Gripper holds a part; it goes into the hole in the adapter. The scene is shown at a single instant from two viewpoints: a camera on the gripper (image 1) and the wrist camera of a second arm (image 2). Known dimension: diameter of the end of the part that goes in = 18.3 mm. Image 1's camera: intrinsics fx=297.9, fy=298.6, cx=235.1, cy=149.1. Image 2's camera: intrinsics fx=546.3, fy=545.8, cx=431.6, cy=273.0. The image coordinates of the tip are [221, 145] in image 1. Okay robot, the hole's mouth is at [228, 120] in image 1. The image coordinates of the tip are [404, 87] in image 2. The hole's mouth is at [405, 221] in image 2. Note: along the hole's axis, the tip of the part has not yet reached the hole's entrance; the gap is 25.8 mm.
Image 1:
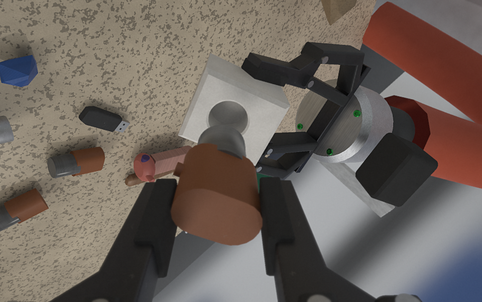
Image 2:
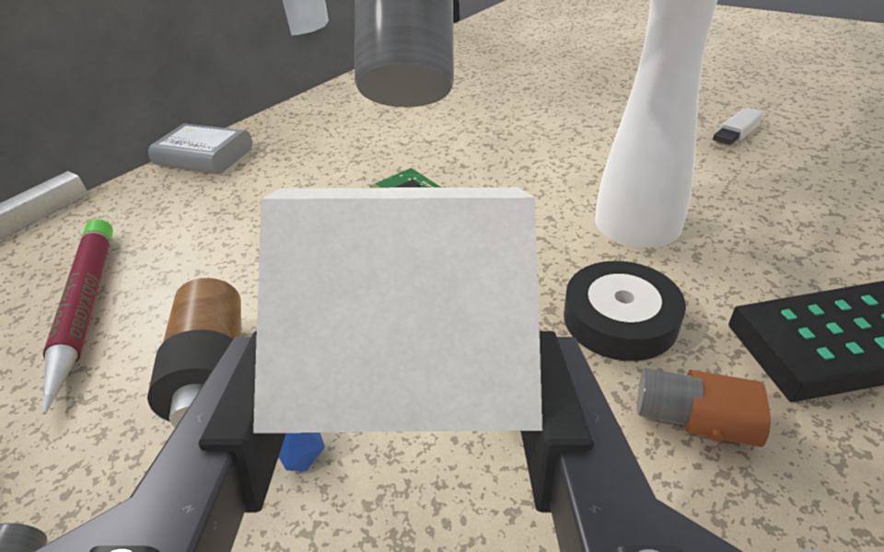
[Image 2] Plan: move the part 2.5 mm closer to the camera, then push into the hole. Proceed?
Yes. It's already straight, so go ahead.
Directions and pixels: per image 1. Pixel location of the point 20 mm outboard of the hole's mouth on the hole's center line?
[227, 140]
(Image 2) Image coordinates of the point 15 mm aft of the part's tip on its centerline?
[404, 11]
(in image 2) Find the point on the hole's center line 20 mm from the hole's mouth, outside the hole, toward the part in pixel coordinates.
[405, 111]
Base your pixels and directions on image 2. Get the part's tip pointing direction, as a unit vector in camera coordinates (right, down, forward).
[0.01, 0.99, -0.12]
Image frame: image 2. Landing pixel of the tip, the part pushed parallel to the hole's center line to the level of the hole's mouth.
[404, 224]
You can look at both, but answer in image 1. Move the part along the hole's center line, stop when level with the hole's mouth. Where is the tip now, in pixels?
[222, 118]
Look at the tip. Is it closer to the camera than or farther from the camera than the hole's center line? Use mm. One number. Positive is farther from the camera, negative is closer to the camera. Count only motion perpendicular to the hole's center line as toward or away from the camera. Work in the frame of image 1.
-0.8
